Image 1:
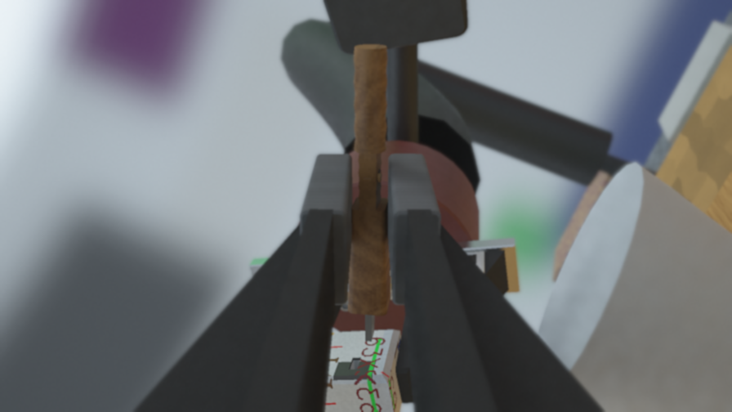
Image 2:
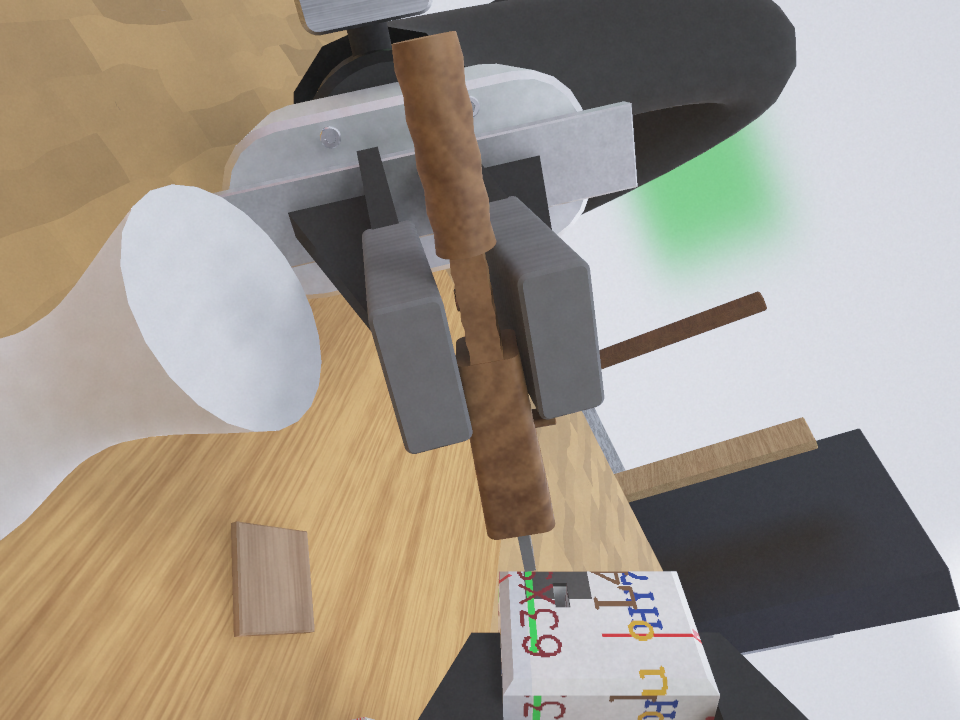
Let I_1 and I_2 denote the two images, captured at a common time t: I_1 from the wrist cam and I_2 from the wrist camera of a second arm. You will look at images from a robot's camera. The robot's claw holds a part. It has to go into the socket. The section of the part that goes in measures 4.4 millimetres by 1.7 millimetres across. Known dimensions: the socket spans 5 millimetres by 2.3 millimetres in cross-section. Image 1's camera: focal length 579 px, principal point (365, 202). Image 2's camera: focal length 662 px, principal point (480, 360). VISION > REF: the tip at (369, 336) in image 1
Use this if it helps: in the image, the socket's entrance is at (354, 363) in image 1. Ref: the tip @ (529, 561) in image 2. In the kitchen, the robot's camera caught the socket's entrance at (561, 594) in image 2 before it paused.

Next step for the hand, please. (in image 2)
Tilt the part's tail end 10° to the right, pivoting on its tip. Move the part 5.3 mm to the right and 1.3 mm further from the camera. Then push it straight in.
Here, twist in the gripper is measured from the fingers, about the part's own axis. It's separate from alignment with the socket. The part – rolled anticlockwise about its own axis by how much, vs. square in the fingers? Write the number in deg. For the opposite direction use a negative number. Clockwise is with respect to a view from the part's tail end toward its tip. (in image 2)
-9
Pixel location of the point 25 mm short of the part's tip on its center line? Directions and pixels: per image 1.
(370, 250)
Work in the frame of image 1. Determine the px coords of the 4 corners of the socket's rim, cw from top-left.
(352, 357), (360, 357), (357, 369), (348, 369)
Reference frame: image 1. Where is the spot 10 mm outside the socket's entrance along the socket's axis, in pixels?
(347, 331)
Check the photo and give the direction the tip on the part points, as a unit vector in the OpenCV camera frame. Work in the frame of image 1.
[0.00, 0.93, 0.38]
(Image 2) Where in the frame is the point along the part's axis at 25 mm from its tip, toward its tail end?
(502, 426)
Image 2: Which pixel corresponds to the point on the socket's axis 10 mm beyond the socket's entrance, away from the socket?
(565, 547)
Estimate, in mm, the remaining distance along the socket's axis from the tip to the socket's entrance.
7.8 mm
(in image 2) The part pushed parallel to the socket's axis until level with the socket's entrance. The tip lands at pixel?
(527, 597)
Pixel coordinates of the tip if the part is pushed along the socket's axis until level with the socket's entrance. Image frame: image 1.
(374, 361)
